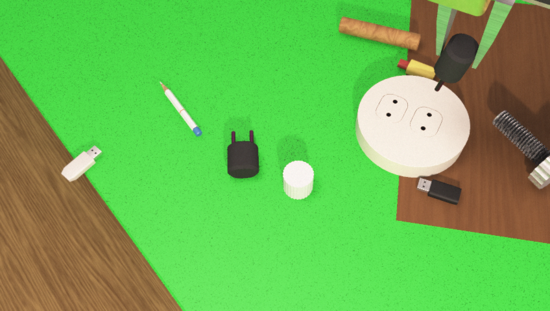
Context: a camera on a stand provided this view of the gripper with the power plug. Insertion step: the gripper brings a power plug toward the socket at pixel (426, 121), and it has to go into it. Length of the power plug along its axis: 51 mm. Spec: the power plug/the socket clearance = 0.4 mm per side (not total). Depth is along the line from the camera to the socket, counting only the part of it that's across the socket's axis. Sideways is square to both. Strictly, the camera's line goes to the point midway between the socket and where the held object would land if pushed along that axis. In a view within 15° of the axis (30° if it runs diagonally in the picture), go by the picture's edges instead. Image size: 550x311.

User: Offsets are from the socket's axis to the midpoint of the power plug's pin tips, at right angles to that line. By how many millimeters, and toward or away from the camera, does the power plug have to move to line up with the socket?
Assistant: 15 mm away from the camera.
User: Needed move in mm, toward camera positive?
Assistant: -15 mm
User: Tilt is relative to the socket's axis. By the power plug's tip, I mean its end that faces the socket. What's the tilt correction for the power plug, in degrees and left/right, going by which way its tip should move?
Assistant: 8° right
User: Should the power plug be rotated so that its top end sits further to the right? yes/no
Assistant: no
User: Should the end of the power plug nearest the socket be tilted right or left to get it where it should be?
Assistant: right
